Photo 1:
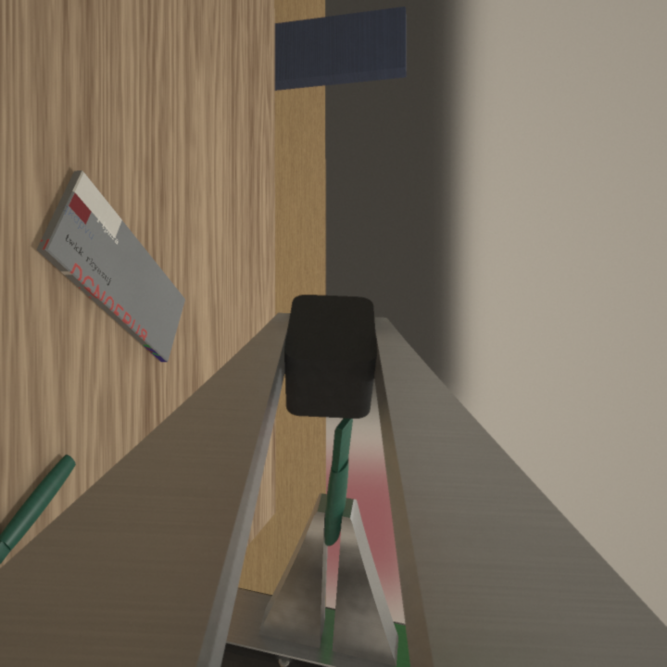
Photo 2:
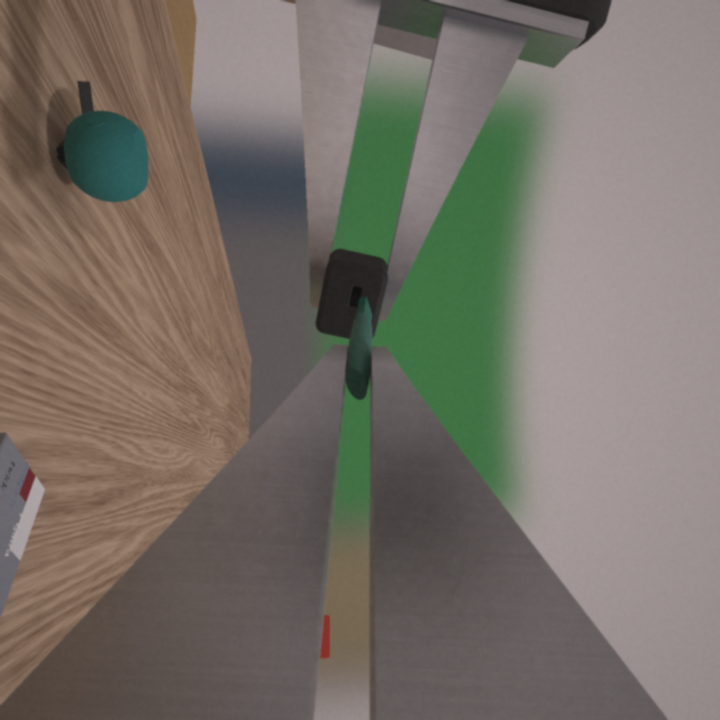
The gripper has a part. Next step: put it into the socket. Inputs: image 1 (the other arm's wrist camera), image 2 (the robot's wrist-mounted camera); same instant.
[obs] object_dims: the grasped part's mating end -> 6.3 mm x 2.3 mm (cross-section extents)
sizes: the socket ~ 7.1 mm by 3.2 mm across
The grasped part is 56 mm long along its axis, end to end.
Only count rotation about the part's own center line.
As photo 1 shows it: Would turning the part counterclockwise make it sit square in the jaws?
Yes

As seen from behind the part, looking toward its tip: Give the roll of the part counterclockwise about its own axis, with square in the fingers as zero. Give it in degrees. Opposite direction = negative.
19.5

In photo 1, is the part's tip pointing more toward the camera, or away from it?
Toward

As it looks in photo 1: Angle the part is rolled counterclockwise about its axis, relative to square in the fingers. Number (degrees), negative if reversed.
-19.5
